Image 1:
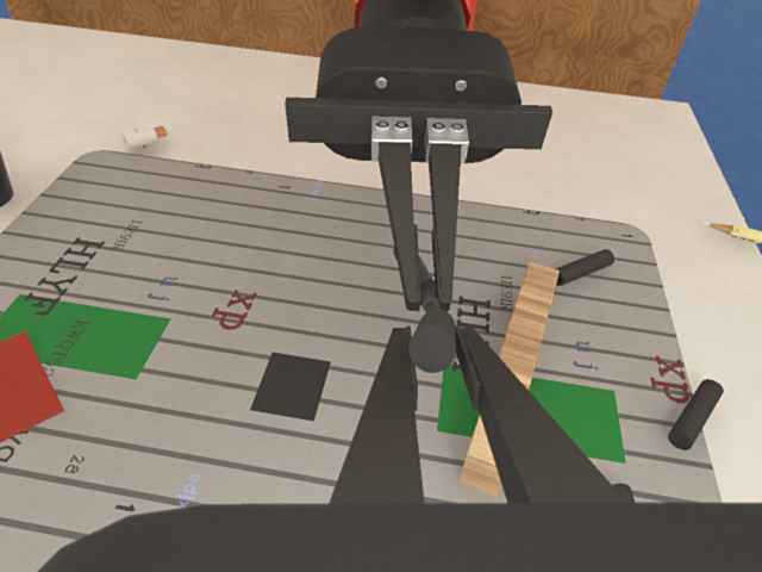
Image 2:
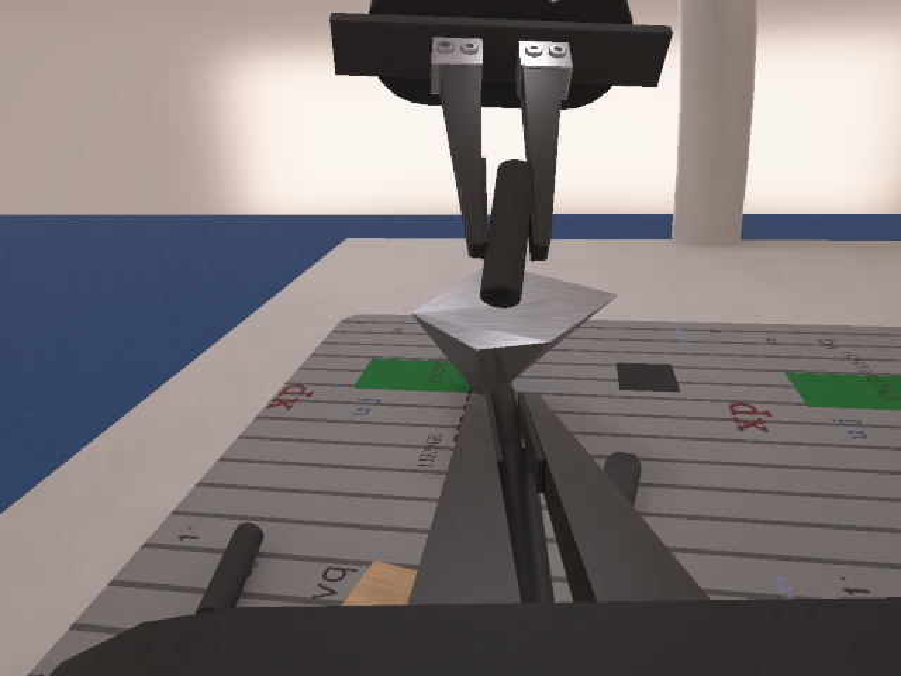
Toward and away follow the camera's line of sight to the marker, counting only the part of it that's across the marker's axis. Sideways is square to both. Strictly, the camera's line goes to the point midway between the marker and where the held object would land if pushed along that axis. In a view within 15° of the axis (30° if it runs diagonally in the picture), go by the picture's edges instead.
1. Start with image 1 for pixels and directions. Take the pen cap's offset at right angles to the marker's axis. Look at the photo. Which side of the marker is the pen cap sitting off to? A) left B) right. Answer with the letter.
A
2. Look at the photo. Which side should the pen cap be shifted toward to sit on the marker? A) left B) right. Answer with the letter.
B
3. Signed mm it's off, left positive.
1.1 mm
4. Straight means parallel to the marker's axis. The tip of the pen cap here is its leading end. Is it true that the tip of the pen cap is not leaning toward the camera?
Yes
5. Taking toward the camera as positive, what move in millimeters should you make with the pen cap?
-2.4 mm
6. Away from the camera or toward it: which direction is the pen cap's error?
Toward the camera.
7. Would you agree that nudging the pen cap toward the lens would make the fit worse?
Yes
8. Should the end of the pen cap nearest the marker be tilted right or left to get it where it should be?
left
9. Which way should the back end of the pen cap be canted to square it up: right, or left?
It should be canted right.
